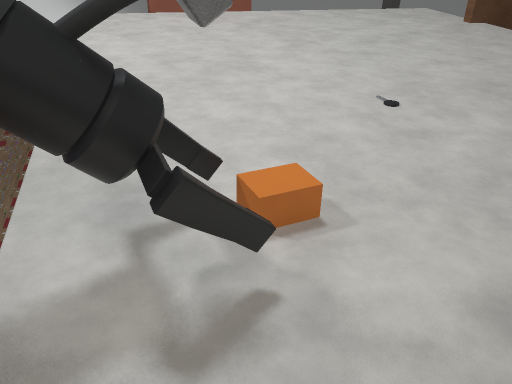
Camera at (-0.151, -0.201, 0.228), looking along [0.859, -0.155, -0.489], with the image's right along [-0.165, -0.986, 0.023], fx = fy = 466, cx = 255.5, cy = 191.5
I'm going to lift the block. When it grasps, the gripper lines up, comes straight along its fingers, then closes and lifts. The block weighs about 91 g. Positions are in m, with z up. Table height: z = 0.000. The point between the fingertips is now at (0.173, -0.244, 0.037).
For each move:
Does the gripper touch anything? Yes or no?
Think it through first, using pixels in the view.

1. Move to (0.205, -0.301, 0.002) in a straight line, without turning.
Path of the gripper's tip: (235, 199) to (293, 211)
Height above the table: 0.037 m to 0.002 m
After 0.061 m, a finger hits the table at (251, 188).
Answer: Yes
